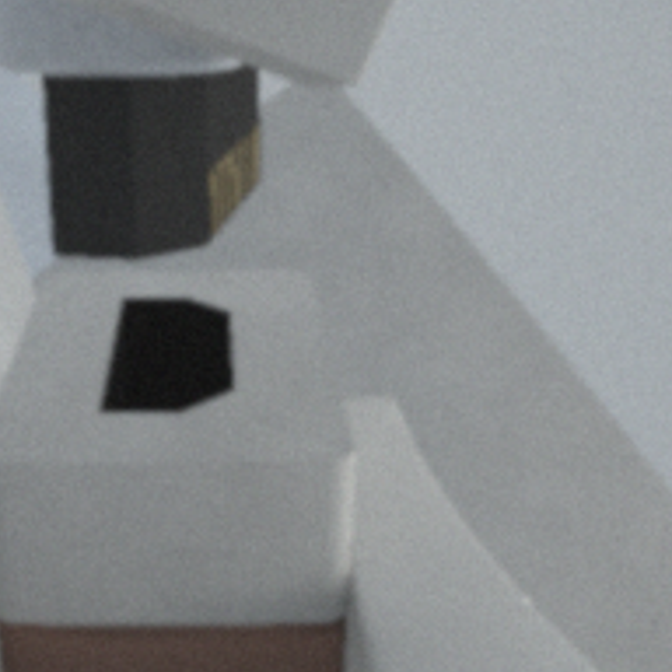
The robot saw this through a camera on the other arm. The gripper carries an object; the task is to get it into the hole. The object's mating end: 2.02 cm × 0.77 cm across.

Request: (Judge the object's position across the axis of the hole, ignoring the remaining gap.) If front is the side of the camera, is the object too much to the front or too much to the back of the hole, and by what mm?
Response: Too much to the front, 7.8 mm.
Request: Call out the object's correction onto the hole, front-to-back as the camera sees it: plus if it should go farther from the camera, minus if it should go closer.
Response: +7.8 mm
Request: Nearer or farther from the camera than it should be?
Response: nearer
